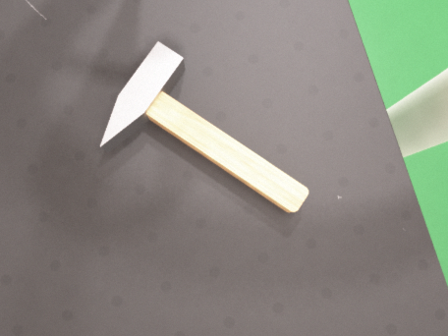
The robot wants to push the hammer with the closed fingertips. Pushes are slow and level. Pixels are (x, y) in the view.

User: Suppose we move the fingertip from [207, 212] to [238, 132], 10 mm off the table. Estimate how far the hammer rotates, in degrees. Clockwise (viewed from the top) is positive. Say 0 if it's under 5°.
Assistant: -25
